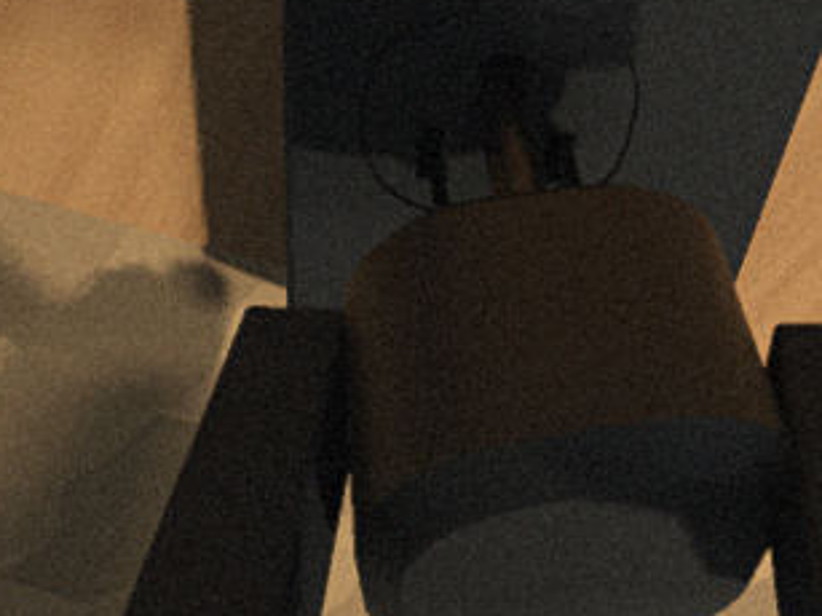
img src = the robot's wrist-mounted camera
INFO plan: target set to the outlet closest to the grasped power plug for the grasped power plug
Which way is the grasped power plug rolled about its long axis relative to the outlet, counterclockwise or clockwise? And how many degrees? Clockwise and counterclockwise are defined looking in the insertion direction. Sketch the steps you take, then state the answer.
Across its tip, its midline runs from x=427, y=150 to x=572, y=133
Matched to the outlet, that would run from x=427, y=144 to x=572, y=139
So it's rolled about 7° counterclockwise
Answer: Counterclockwise, 7°
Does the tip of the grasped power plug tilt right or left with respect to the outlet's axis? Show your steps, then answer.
Tip at x=501, y=141
30 mm back along its center line: x=556, y=422
If it were straight, that would be at x=514, y=423
The difference has a component of 42.1 px right
At about 13.06 px/mm, that's 42.1 / 13.06 = 3.2 mm
Its back end leans asin(3.2 / 30) = 6° that way, so its tip points left
Answer: Left
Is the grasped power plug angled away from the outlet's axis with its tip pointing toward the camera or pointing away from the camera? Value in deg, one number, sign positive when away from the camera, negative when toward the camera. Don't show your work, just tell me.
-1
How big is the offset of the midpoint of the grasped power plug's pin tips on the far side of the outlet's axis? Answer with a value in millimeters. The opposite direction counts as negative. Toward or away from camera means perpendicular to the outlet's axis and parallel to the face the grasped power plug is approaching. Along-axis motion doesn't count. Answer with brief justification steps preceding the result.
Tip at x=501, y=141, outlet at x=499, y=122
Gap along the axis ≈ 2.7 mm
Pushed straight in, it lands at x=500, y=121
Its miss has a component of 0.8 px toward the camera
Scale that way ≈ 7.23 px/mm
Offset = 0.8 / 7.23 = 0.1 mm
Answer: -0.1
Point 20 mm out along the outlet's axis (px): x=507, y=288
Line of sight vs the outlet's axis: 45°
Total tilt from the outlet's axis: 6°
